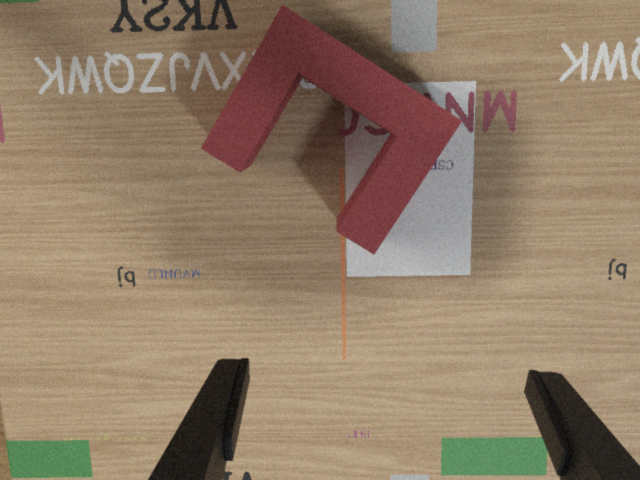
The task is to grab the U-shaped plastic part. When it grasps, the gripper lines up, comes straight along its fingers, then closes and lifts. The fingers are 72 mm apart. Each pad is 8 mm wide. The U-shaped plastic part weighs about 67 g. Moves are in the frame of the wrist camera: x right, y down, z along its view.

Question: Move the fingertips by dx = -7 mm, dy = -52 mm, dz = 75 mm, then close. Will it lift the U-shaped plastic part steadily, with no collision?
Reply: Yes.

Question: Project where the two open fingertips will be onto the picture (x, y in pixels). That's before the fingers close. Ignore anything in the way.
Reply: (253, 193) and (440, 200)

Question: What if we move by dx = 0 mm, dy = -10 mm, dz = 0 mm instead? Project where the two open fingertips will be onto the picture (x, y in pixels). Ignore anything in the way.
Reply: (249, 331) and (525, 342)

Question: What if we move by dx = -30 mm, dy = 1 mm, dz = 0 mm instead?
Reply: (135, 373) and (410, 385)
